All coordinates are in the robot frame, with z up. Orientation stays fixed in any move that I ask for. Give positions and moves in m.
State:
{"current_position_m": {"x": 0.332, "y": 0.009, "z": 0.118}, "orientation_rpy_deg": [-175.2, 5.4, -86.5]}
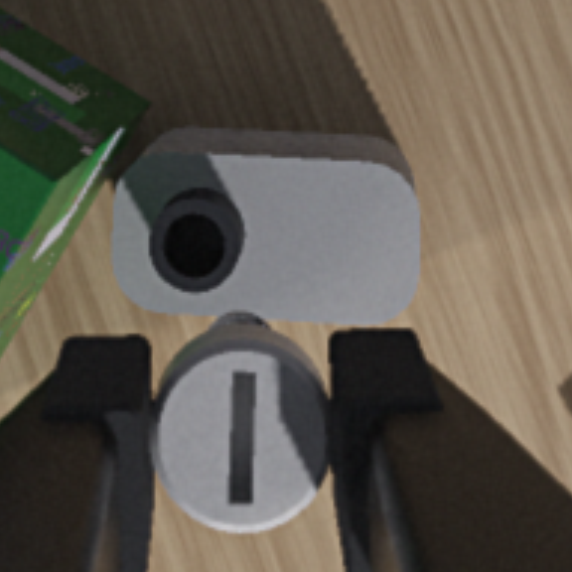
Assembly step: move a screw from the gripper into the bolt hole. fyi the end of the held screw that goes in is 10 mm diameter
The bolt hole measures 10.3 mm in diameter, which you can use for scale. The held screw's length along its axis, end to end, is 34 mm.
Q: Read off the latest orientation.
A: [-175.2, 5.4, -86.5]
